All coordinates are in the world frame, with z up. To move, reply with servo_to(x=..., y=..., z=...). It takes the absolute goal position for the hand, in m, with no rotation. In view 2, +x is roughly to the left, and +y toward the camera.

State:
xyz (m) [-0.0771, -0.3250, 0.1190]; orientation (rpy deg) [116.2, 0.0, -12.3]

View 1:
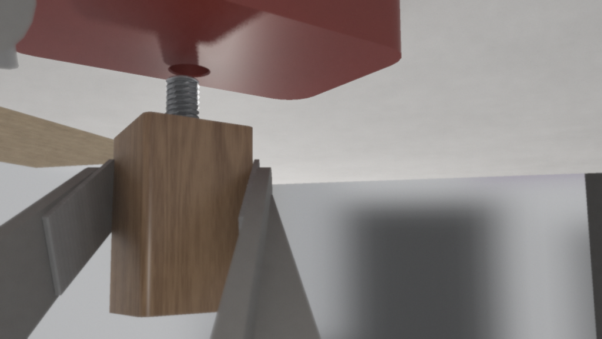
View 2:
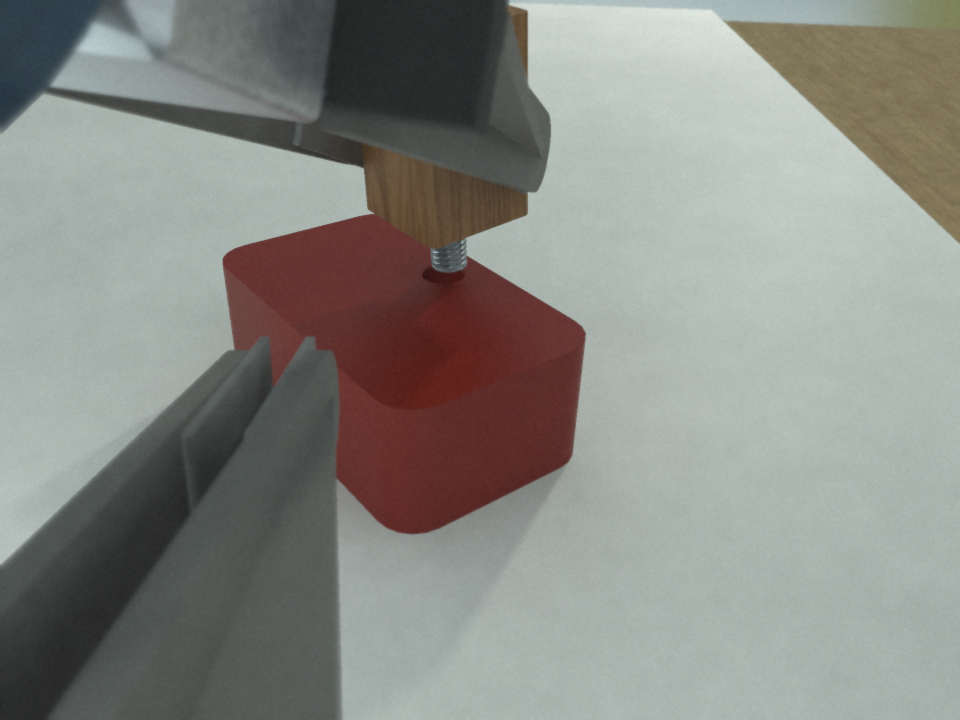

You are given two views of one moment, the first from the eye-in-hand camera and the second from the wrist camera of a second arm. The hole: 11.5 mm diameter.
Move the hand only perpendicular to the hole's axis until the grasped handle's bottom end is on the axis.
servo_to(x=-0.0753, y=-0.3256, z=0.1190)
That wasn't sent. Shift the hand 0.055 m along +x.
servo_to(x=-0.0221, y=-0.3250, z=0.1190)
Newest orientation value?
[116.2, 0.0, -12.3]
